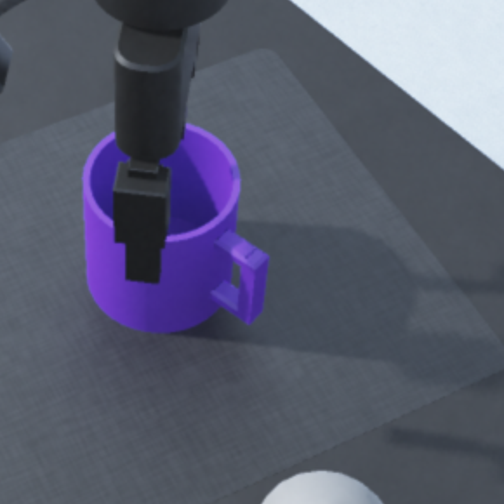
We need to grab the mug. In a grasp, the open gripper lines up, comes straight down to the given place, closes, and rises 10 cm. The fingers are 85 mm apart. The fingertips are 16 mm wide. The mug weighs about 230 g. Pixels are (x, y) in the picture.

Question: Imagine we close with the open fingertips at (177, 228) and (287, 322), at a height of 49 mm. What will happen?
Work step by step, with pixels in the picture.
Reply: Way in: clear.
The fingers overlap it by 37 mm from their tips.
Width at the pads: 33 mm
Once gripped, the pads press on it about 10° from head-on.
Weight: about 230 g
Center of mass: (168, 240), 45 mm horizontally from the middle of where it's gripped
The pads can hold that.
Answer: It's held firmly, and lifts cleanly.
